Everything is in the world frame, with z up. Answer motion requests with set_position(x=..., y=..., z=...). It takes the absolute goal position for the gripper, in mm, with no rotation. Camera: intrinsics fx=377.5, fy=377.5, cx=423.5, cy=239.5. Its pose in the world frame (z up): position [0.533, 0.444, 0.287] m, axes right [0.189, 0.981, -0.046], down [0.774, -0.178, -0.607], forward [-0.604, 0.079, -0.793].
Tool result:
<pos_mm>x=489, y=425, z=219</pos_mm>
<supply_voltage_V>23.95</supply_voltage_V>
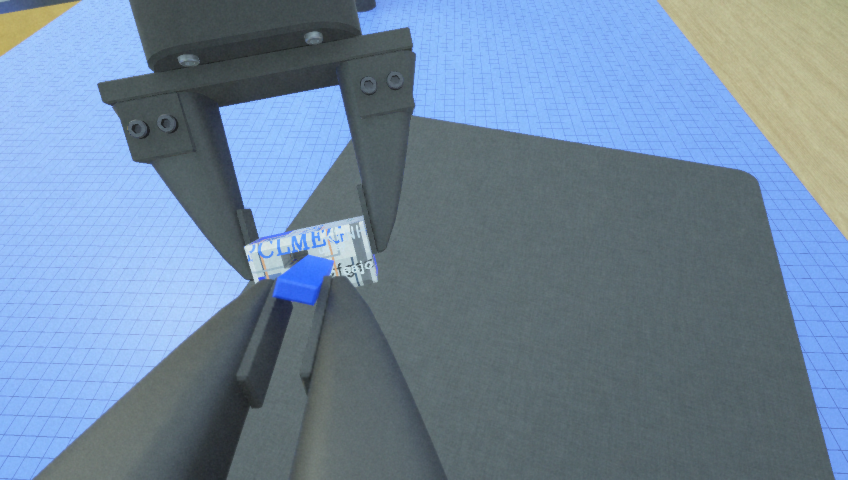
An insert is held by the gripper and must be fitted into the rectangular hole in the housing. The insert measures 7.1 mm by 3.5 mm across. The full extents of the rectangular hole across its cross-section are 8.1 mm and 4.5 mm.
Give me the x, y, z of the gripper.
x=489, y=425, z=219
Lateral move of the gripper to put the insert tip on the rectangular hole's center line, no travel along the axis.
set_position(x=489, y=416, z=219)
